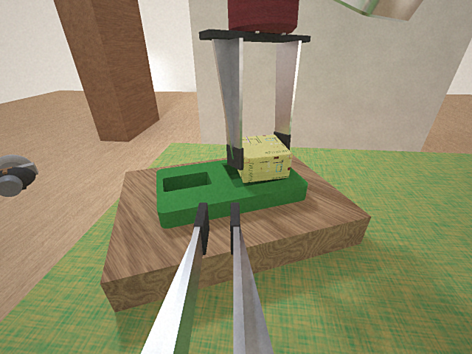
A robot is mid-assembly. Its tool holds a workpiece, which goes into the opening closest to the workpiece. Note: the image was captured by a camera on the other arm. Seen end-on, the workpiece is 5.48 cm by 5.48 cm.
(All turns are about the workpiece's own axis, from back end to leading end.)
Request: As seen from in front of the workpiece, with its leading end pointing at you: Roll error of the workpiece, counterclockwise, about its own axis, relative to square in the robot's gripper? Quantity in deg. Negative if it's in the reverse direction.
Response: 25
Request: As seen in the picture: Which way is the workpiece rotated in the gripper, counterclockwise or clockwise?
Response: Clockwise
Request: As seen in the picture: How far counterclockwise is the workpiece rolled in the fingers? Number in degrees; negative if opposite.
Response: -25
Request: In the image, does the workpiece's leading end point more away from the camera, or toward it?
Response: Away
